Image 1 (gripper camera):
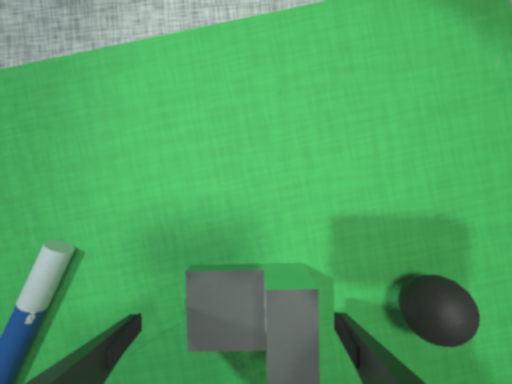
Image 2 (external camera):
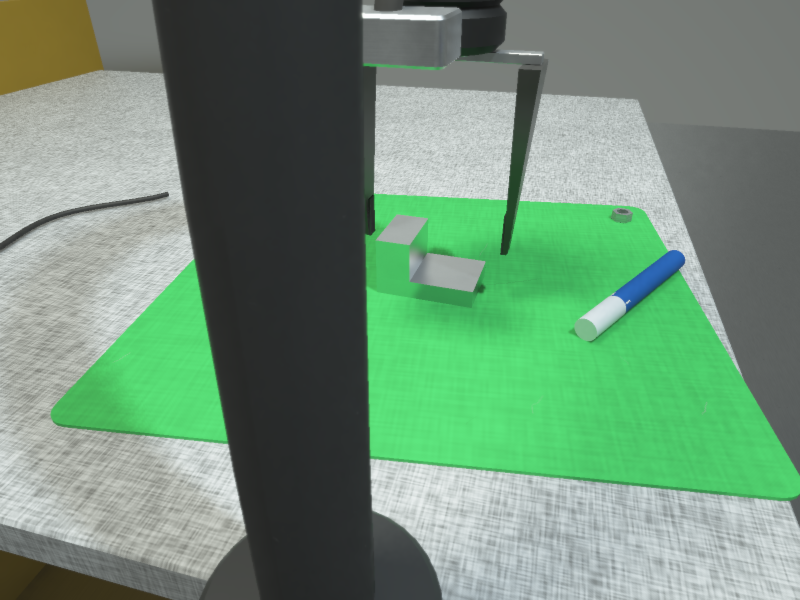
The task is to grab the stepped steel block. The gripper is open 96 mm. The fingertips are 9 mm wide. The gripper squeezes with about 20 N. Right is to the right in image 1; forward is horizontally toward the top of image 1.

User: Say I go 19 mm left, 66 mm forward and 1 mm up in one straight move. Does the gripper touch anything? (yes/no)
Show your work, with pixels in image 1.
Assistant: Path of the gripper's tip: [237, 320] to [199, 189]
Height above the table: 39 mm to 41 mm
Nothing is in the way.
Answer: no
